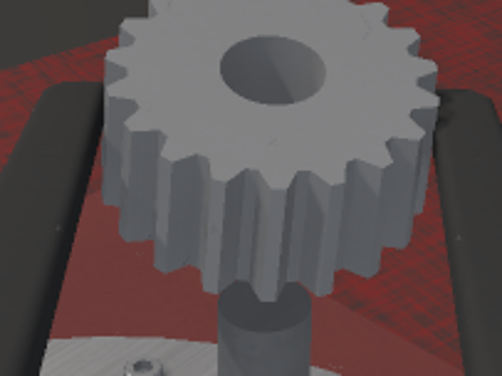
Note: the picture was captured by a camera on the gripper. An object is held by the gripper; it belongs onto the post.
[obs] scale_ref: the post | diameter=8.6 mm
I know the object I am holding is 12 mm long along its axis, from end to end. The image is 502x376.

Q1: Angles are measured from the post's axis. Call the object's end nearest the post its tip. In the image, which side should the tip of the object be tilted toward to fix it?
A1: Right

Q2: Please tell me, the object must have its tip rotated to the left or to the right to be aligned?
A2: To the right.

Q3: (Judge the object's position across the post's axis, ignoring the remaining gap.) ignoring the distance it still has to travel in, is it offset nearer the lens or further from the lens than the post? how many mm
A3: further from the lens, 2 mm

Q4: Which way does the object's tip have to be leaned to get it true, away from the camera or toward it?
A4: Toward

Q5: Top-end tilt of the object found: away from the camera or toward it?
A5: The top end is tilted 11° toward the camera.

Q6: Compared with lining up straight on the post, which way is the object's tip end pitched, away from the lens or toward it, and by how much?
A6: Away from the lens, 11°
